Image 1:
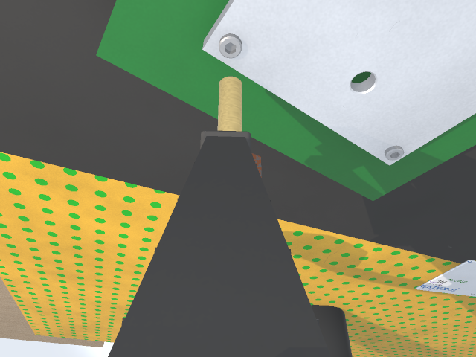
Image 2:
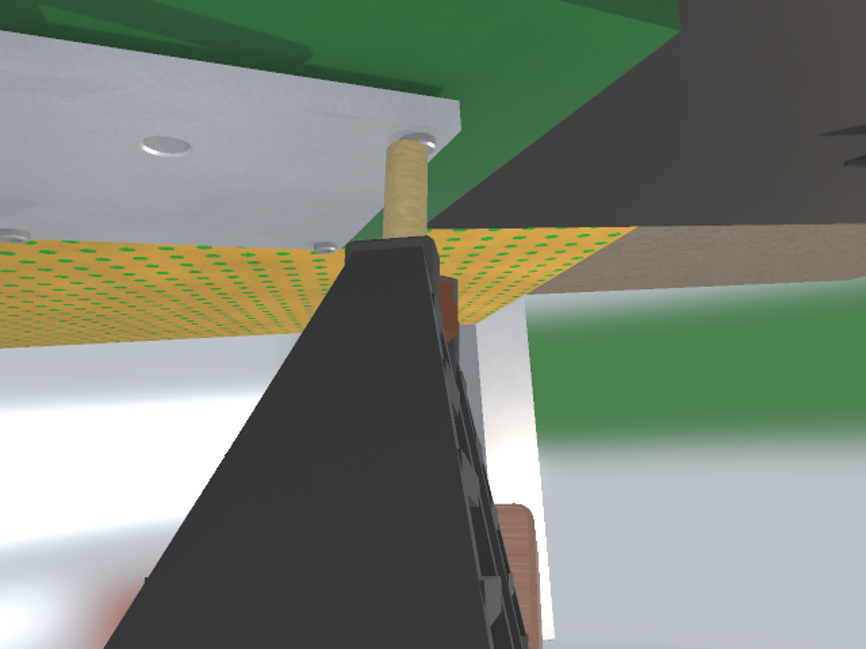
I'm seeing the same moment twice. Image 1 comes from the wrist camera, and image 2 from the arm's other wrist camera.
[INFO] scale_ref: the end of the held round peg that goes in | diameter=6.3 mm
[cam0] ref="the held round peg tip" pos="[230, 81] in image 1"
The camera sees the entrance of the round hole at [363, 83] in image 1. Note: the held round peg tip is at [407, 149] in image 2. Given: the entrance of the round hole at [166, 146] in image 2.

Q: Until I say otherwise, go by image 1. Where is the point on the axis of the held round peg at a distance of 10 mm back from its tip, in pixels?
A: [230, 112]
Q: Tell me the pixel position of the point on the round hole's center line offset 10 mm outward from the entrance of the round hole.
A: [371, 105]
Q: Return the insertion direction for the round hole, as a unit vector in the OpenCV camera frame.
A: [0.02, -0.77, 0.64]
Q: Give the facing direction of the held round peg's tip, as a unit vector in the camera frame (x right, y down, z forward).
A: [0.01, -0.92, 0.39]
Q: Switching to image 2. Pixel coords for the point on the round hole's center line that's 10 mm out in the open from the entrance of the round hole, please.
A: [167, 207]
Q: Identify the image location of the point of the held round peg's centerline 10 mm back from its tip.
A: [405, 204]
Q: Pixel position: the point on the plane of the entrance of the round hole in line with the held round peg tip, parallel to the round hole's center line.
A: [405, 118]
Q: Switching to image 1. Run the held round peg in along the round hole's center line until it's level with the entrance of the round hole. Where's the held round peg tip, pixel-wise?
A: [231, 71]
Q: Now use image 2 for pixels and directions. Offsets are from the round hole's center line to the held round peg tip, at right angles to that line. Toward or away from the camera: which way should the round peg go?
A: Away from the camera
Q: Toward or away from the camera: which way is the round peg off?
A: Toward the camera
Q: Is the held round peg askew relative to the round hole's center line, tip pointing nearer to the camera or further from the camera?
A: further
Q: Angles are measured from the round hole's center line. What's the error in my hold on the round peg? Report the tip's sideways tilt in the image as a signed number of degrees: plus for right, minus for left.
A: 8°
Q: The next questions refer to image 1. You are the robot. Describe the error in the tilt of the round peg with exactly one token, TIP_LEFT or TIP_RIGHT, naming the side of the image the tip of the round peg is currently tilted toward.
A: TIP_RIGHT
